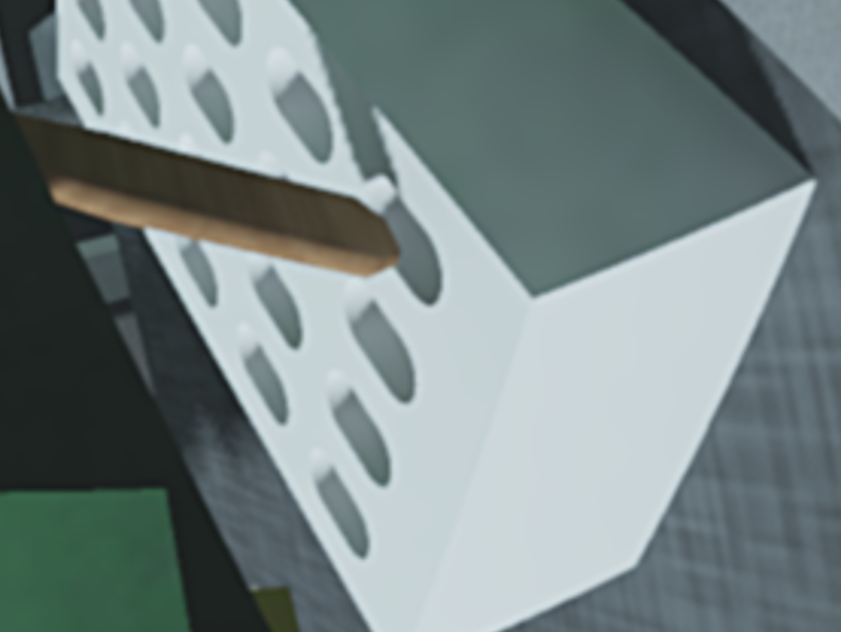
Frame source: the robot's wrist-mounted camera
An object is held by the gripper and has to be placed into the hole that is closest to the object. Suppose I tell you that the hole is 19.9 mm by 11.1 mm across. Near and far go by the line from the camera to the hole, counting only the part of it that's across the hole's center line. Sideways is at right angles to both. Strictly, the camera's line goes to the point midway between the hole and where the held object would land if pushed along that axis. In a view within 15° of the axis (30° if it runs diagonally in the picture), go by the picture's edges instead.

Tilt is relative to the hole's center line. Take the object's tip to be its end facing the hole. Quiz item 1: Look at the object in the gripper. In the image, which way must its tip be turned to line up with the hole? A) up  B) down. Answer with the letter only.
A
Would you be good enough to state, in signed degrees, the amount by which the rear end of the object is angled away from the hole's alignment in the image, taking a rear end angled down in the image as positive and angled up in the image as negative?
-26°
